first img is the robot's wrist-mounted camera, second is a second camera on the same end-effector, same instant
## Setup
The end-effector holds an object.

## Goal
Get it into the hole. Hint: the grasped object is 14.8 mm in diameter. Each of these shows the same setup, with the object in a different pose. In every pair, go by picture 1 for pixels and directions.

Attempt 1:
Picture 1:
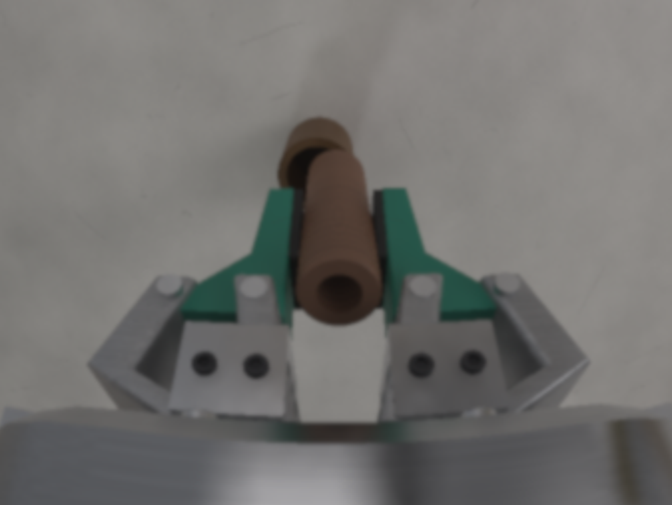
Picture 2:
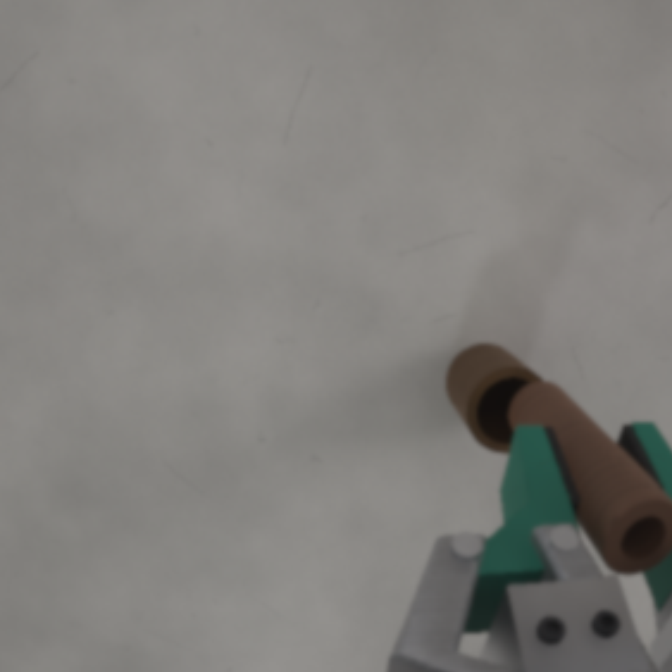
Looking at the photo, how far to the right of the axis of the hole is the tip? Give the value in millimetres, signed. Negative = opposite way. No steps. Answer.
+5.4

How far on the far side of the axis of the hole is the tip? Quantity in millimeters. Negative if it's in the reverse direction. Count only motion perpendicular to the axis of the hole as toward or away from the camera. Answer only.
-1.8

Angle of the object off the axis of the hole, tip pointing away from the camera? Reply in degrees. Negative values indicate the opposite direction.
-4

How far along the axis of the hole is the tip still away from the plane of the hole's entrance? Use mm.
4.9 mm

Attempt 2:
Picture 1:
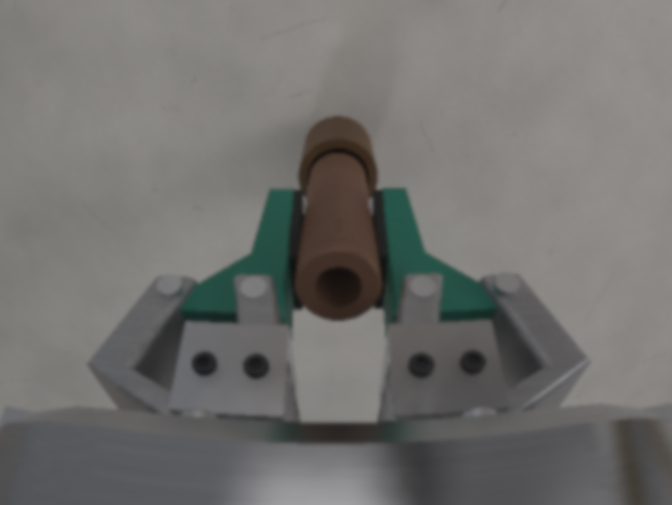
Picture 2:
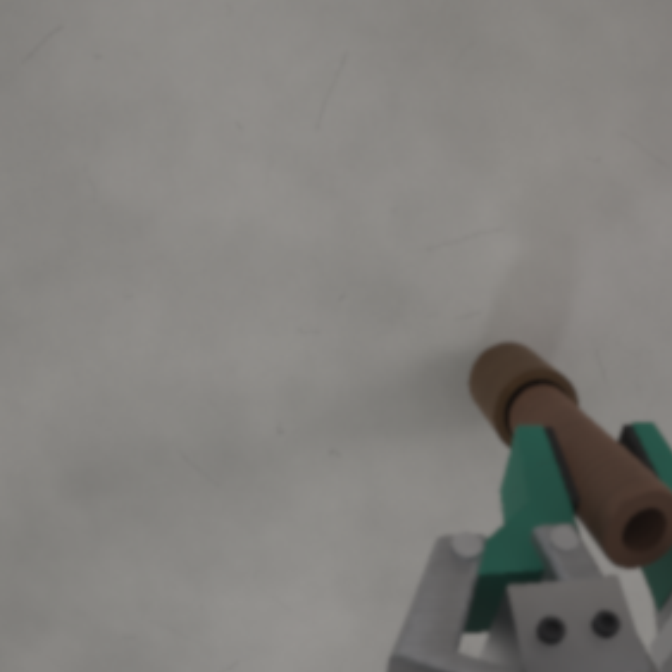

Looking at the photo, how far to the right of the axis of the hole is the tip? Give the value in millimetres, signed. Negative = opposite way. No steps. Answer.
-0.1

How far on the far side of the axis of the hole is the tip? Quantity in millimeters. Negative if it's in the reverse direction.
-0.1

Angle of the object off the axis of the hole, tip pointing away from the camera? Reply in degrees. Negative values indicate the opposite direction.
0

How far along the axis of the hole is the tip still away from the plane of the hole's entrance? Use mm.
2.2 mm

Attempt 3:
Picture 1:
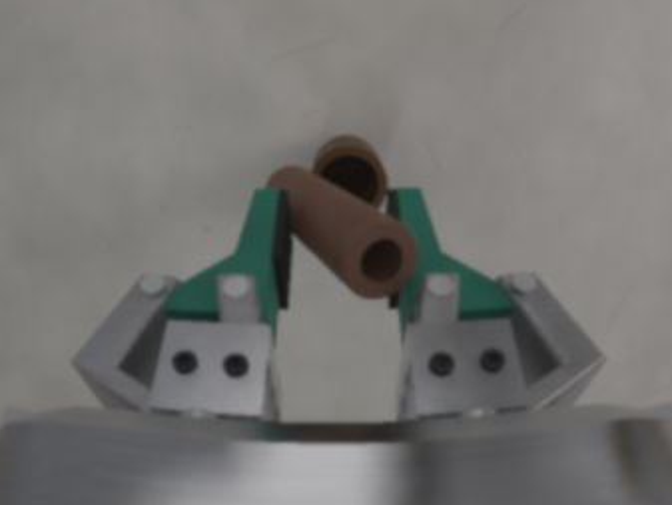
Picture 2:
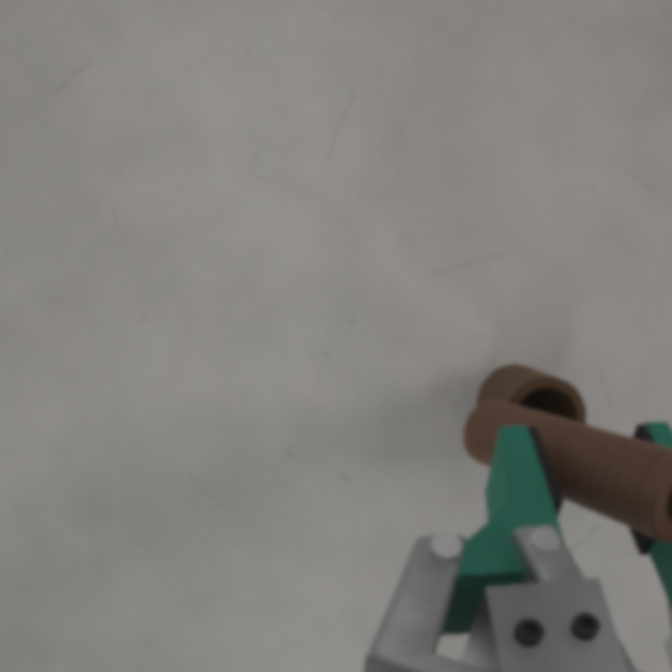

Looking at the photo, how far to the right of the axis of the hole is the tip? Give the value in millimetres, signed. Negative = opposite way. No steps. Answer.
-15.2

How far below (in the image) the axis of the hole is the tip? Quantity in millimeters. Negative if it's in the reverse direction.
+1.1

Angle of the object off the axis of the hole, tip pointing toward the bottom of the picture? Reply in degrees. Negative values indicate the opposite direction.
-1

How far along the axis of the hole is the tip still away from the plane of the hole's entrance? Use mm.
4.9 mm

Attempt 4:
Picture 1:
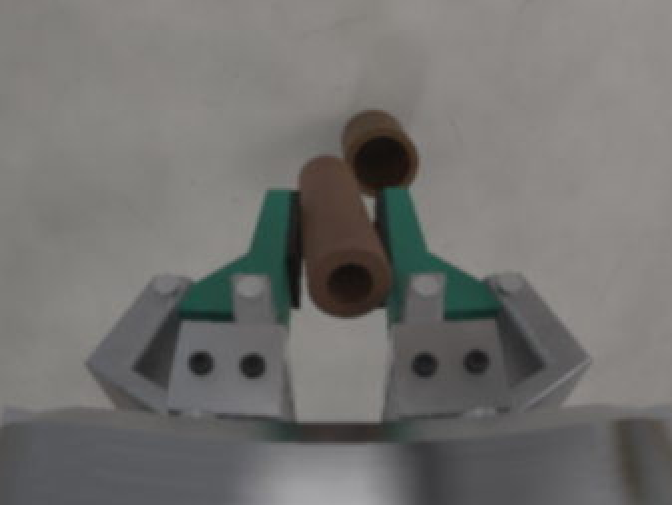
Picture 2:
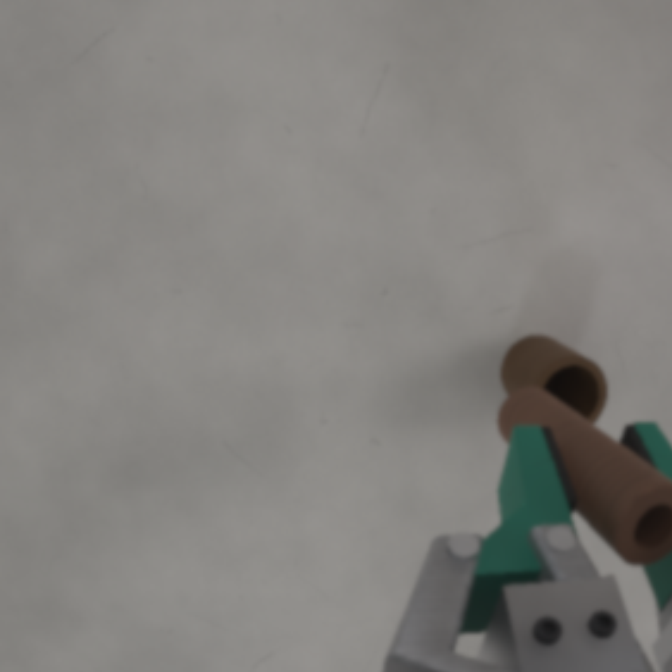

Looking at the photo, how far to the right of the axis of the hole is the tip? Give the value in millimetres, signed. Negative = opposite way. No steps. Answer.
-16.1

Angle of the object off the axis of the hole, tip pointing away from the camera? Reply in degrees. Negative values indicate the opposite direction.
-1

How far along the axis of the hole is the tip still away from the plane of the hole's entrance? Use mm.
12.4 mm

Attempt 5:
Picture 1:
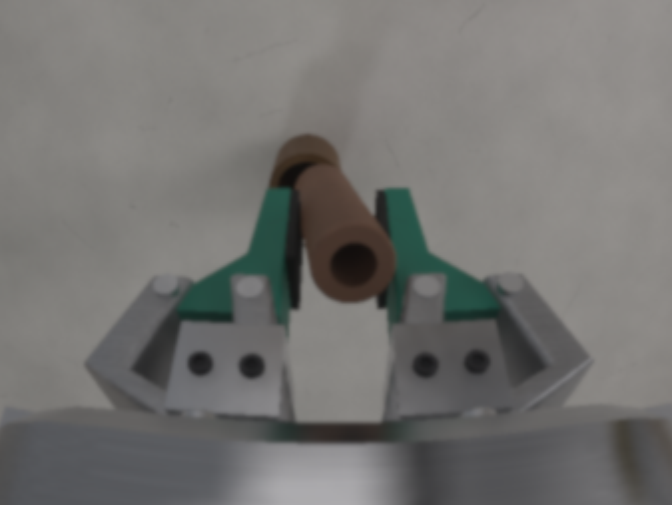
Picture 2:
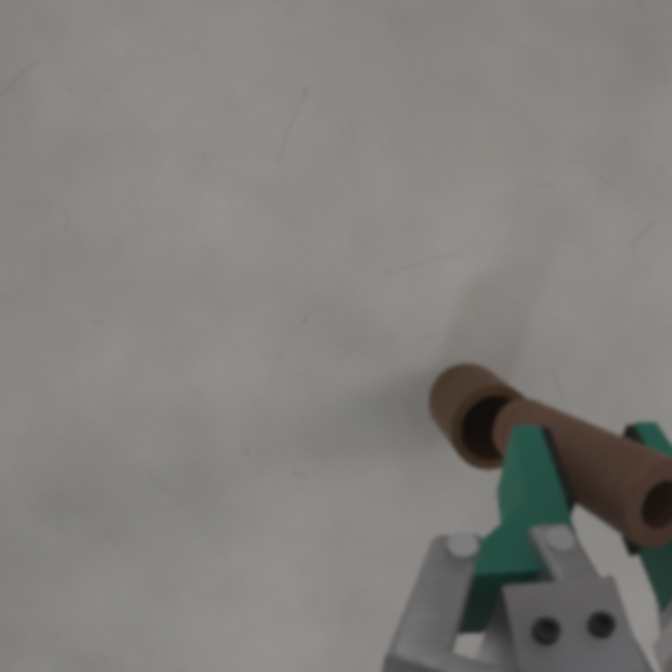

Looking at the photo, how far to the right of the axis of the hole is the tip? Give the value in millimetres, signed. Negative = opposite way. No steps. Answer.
+4.4

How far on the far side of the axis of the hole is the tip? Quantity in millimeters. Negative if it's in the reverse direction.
-2.1

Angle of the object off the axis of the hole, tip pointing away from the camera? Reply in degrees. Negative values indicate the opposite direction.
+4

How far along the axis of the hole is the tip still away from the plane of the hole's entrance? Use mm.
8.2 mm
